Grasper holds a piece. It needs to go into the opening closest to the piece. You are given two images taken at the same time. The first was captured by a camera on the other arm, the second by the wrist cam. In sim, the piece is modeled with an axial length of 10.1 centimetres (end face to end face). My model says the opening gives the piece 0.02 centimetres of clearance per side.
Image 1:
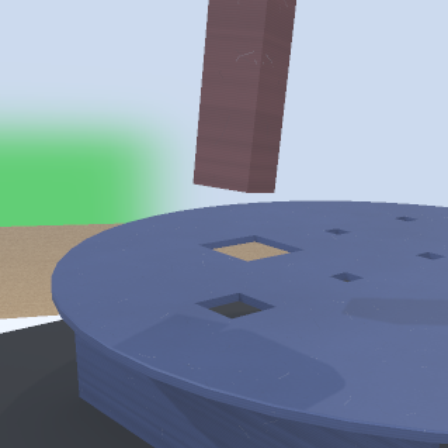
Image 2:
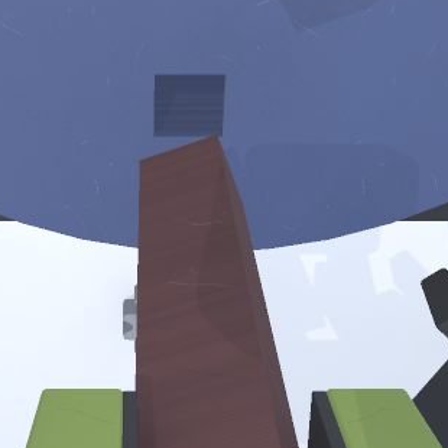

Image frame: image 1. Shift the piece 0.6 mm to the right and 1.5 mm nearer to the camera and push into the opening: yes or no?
No. Tilt the piece's rear end 5° to the left and 6° nearer to the camera, pivoting on its leading end. Roll it 21° clockwise, as seen from its rear end. Then make that move, and push it straight in.
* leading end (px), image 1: (234,188)
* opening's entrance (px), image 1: (235,305)
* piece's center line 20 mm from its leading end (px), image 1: (242,111)
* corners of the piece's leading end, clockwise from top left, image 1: (192,183), (223,184), (274,192), (247,192)
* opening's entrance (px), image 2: (189,106)
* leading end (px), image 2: (191,182)
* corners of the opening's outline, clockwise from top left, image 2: (154,74), (226,74), (222,136), (153,136)
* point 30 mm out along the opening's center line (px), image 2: (198,176)
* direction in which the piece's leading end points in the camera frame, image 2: [0.02, -0.37, 0.93]
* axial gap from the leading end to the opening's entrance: 32.9 mm
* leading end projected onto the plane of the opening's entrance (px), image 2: (182,104)
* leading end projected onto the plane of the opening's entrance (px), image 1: (233,303)

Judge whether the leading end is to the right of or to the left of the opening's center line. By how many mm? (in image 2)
1.5 mm left

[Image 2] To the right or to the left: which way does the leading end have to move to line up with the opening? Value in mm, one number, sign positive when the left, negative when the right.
-1.5
